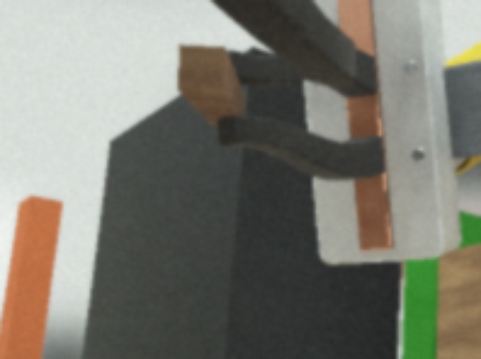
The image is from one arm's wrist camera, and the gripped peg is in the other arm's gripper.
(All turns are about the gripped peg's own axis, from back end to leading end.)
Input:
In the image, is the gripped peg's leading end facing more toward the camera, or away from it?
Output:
Toward
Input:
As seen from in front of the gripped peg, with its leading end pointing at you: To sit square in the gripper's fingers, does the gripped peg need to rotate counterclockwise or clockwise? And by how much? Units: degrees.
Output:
Counterclockwise, 8.2°
